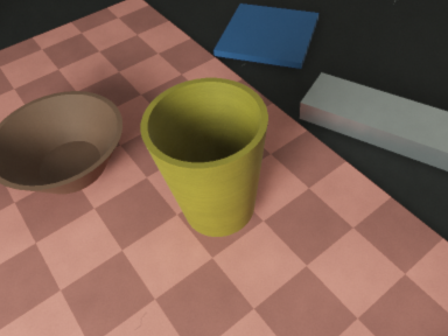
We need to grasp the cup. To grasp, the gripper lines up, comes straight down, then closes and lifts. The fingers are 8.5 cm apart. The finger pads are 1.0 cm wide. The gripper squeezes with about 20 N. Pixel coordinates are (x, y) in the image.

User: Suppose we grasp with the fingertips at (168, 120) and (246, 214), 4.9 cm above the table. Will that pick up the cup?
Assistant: Yes.
